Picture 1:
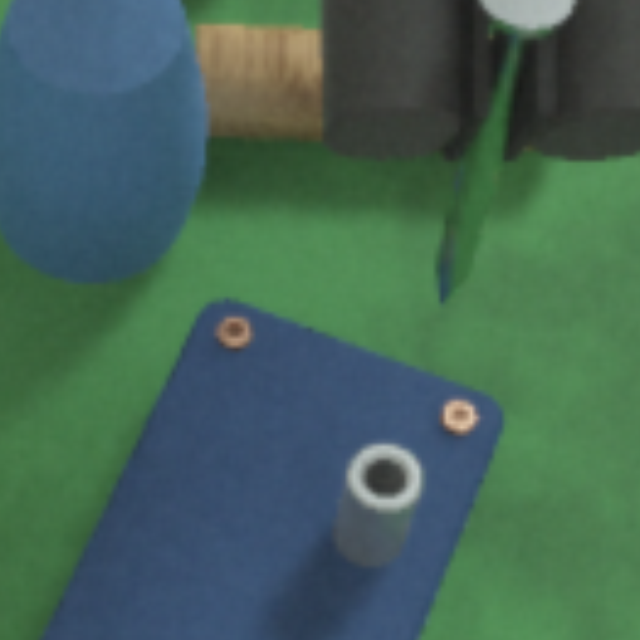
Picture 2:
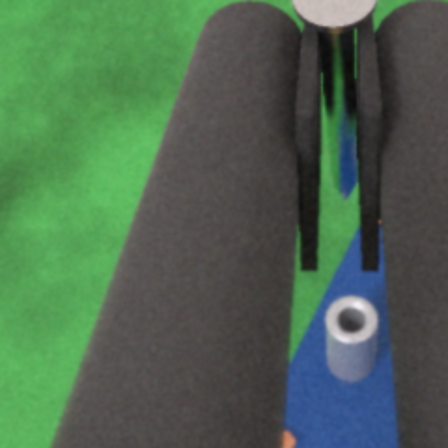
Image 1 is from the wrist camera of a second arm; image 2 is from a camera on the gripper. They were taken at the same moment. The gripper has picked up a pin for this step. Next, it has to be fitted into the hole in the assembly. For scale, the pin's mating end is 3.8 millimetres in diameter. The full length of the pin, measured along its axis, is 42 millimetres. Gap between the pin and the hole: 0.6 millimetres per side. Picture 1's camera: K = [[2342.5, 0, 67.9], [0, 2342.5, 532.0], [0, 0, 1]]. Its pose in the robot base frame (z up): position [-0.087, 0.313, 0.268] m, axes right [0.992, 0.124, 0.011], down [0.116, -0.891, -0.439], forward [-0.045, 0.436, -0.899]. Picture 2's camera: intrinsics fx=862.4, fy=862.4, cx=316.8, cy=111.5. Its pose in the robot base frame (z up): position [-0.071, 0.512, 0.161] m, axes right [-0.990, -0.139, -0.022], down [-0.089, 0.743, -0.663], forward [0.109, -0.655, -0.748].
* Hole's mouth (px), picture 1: (385, 475)
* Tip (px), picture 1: (443, 302)
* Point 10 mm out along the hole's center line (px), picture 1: (397, 434)
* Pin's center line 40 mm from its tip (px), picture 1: (521, 11)
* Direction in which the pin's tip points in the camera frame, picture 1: [-0.04, 0.56, 0.83]
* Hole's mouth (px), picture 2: (351, 317)
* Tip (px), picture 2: (345, 198)
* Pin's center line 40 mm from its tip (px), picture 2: (335, 7)
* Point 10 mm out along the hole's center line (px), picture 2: (352, 287)
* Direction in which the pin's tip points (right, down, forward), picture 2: [0.05, 0.56, 0.83]
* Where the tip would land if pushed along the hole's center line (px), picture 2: (344, 324)
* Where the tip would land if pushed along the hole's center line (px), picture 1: (395, 466)
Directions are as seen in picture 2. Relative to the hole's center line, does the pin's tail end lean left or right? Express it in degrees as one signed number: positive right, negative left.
-1
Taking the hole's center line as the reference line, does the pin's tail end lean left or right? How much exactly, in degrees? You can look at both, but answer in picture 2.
Left, 1°
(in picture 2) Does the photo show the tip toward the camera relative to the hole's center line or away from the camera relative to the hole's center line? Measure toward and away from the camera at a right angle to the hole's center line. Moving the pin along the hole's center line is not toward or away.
Toward
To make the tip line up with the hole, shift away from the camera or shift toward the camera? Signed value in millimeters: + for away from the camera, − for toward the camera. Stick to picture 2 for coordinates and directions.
1
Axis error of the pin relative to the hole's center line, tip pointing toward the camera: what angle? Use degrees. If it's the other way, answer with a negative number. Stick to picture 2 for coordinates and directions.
-8
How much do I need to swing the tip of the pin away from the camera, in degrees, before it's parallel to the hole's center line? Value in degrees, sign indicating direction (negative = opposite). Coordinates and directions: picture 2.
-8
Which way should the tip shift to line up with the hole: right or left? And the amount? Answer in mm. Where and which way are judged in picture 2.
Right, 1 mm
